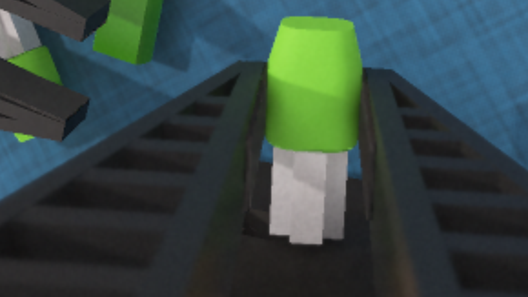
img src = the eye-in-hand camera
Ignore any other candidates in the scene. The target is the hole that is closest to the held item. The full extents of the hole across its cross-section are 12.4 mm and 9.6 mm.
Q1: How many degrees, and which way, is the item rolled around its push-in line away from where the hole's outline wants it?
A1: 17° counterclockwise.
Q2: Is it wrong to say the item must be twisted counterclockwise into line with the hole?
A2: Yes
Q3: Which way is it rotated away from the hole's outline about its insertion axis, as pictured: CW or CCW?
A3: CCW
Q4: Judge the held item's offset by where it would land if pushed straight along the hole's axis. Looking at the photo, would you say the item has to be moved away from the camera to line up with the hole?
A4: Yes
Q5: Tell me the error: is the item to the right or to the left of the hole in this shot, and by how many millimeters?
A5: To the right, 6.2 millimeters
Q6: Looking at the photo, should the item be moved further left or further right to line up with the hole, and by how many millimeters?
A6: Further left, 6.2 mm
